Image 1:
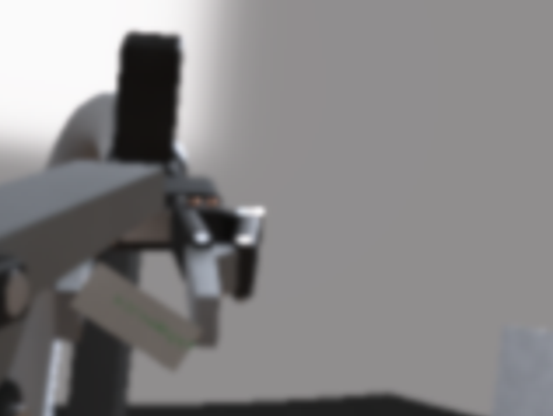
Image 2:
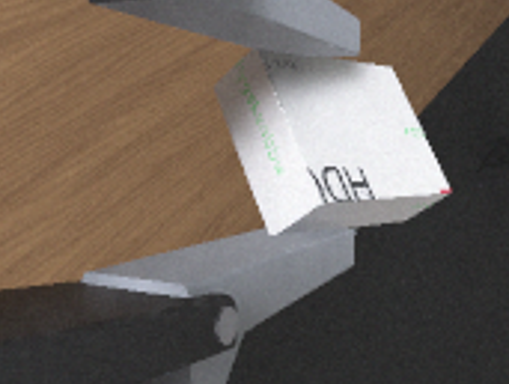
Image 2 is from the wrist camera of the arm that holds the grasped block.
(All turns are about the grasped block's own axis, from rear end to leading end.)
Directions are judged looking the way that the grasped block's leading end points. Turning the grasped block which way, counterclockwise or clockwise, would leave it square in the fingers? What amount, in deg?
31° clockwise

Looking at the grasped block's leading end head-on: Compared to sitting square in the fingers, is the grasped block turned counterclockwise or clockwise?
Clockwise
